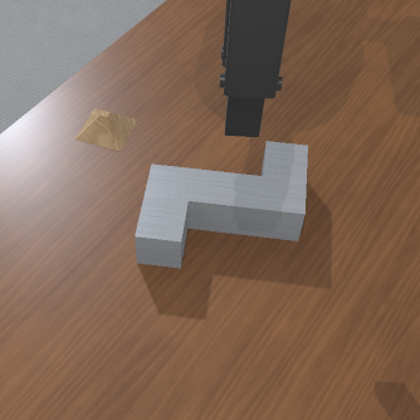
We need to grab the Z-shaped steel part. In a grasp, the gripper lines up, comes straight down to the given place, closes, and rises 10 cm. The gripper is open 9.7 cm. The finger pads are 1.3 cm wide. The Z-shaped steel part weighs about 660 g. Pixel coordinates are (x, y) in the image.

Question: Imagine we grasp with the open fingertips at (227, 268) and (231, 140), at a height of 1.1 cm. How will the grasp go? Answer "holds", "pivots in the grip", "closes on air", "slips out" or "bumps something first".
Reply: holds
